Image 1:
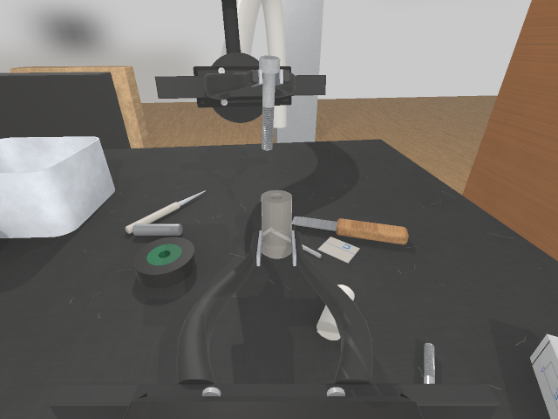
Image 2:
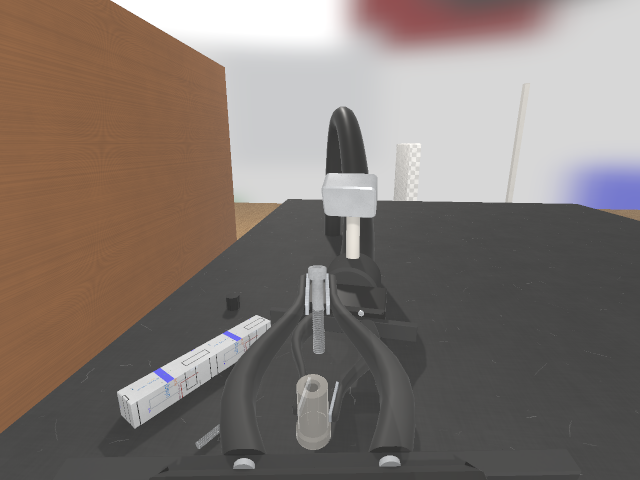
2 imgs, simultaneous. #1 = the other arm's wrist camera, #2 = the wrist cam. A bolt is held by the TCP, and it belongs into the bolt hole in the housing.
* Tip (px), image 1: (267, 148)
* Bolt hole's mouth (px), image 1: (276, 196)
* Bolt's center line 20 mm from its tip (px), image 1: (268, 111)
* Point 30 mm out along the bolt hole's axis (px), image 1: (276, 143)
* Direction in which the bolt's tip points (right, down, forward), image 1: [-0.05, 0.78, 0.62]
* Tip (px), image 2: (318, 351)
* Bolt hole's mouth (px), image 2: (312, 385)
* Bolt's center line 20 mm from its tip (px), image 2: (318, 313)
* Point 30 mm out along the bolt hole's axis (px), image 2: (310, 340)
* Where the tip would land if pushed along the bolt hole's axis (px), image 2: (319, 392)
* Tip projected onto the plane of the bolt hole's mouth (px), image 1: (267, 193)
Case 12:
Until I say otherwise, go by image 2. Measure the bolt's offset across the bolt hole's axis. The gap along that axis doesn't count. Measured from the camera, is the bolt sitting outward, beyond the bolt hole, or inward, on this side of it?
Inward
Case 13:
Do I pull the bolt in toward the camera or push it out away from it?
Push it out away from the camera, 4.9 mm.
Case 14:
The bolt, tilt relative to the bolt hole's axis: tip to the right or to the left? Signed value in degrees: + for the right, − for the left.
0
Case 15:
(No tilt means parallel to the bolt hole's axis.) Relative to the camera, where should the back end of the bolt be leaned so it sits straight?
Toward the camera
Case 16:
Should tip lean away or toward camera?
away
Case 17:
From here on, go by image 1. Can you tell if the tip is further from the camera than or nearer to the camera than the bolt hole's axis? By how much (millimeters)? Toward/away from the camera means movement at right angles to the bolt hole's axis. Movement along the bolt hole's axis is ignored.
3.9 mm further
